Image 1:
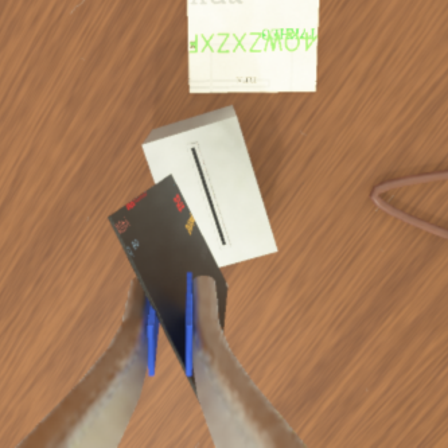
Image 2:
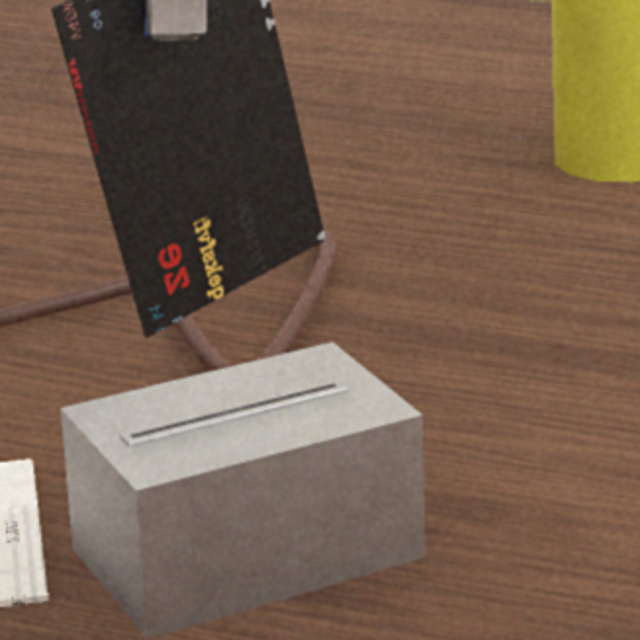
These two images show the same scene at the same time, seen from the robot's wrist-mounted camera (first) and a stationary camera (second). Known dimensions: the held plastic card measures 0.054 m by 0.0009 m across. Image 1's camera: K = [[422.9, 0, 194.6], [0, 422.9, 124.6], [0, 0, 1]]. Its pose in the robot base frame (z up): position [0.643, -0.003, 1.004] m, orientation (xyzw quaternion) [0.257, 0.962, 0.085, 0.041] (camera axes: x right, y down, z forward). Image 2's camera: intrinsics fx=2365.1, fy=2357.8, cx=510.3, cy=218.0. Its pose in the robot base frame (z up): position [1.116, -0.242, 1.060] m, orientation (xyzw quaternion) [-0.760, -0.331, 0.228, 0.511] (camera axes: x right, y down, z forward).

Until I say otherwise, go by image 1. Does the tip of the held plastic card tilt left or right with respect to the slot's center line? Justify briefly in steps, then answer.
Tip at [198, 229]
50 mm back along its center line: [182, 268]
If it were straight, that would be at [194, 295]
The difference has a component of 13.3 px left
At about 3.14 px/mm, that's 13.3 / 3.14 = 4.2 mm
Its rear end leans asin(4.2 / 50) = 5° that way, so its tip points right
Answer: Right
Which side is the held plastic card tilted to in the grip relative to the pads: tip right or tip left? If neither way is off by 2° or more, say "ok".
Right
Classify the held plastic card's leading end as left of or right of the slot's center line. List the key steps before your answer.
Tip at [198, 229], slot at [208, 197]
Gap along the axis ≈ 34.9 mm
Pushed straight in, it lands at [200, 200]
Its miss has a component of 8.3 px left
Scale that way ≈ 1.94 px/mm
Offset = 8.3 / 1.94 = 4.3 mm
Answer: Left
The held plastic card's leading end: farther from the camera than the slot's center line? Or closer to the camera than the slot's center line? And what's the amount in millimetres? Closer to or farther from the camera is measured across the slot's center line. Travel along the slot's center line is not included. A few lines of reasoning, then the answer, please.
Image 1: tip at [198, 229], slot at [208, 197]
Image 2: tip at [237, 287], slot at [235, 410]
Let g be the gap along the axis, d the offset away from image 1's camera, and s the offset to the right in image 1
s ≈ -4.3 mm
In image 1 it looks 13.7 mm out along the axis: 0.35 g + 0.94 d + 0.03 s = 13.7
In image 2 it looks 29.4 mm out along the axis: 0.9 g + 0.03 d + 0.44 s = 29.4
Solving: g = 34.7 mm, d = 1.8 mm
Answer: Farther, 1.8 mm
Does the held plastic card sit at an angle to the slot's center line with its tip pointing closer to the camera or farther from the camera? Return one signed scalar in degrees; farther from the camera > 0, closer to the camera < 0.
10
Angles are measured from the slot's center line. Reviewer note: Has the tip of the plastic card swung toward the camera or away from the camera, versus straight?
The tip has swung 10° away from the camera.
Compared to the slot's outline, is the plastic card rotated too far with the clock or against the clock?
against
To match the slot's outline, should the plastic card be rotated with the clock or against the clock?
with
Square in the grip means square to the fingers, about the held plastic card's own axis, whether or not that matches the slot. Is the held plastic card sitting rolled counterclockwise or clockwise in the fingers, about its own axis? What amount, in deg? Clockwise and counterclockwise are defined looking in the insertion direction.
Counterclockwise, 28°
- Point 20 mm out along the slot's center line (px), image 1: [208, 212]
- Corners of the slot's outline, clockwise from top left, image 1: [190, 148], [194, 147], [226, 244], [222, 245]
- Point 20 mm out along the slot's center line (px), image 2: [231, 337]
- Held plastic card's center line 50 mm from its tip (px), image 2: [190, 104]
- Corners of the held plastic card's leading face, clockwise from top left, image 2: [149, 335], [319, 241], [321, 242], [151, 336]
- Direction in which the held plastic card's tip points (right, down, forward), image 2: [0.17, 0.86, 0.47]
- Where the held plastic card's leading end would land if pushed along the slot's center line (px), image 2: [244, 417]
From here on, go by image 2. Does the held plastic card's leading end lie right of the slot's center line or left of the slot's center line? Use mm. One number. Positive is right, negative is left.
2.1
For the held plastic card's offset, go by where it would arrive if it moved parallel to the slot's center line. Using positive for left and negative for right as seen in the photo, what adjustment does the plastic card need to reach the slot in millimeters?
+2.1 mm
